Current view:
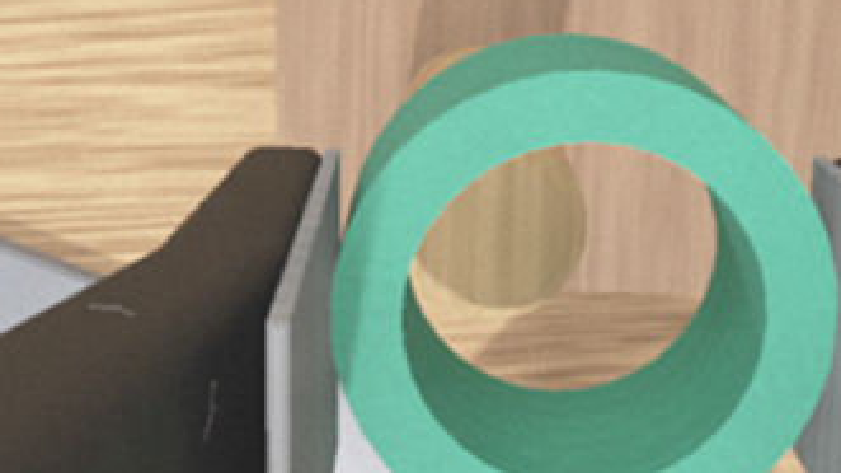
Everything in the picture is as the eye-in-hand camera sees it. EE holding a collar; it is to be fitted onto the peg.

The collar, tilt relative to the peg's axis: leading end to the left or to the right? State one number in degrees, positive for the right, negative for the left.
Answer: 0
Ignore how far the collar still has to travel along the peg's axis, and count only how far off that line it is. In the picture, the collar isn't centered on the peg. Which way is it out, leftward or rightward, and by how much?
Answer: Rightward, 5.4 mm
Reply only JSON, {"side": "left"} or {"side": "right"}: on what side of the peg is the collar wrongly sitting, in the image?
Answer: {"side": "right"}
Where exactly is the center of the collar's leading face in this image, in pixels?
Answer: (561, 244)
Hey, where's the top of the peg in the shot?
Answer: (490, 233)
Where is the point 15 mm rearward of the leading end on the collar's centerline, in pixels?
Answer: (583, 316)
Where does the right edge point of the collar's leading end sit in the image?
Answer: (772, 199)
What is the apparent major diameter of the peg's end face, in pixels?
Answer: 152 px
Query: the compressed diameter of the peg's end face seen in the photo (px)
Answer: 145 px
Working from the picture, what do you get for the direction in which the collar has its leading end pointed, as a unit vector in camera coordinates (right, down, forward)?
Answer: [-0.01, -0.18, 0.98]
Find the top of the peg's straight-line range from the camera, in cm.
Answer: 10.8 cm
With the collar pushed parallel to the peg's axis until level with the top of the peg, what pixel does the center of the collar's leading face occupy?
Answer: (552, 216)
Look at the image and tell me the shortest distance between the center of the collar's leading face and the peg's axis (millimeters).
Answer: 5.4 mm
